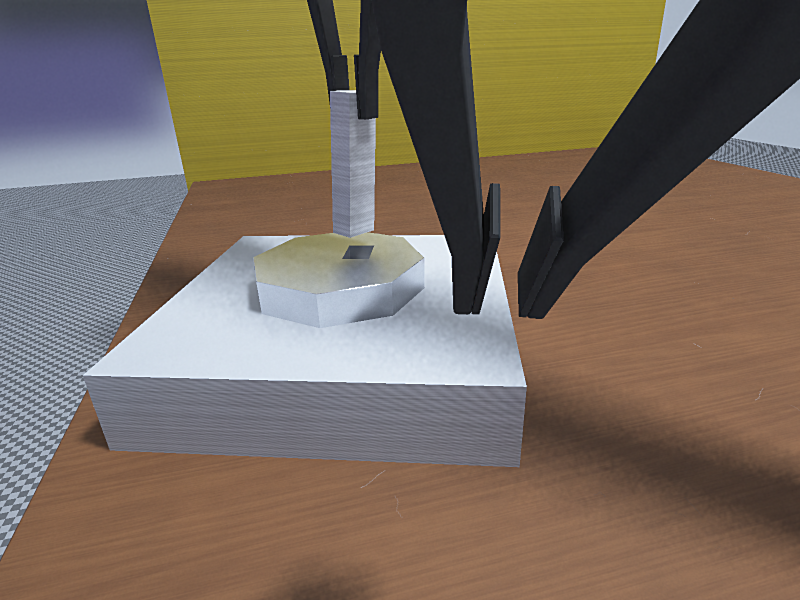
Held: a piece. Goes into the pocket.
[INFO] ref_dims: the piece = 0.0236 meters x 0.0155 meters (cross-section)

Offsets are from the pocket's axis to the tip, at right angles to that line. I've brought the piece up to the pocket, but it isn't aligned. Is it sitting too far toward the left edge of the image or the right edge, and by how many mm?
The left edge, 2.2 mm
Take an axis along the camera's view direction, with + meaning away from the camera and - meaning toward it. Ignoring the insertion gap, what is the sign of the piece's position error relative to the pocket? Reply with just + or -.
+
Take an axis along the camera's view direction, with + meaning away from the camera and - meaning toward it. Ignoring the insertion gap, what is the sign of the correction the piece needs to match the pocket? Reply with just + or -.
-
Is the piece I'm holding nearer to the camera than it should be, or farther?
It's farther than it should be.
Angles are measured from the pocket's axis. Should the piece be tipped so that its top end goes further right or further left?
left
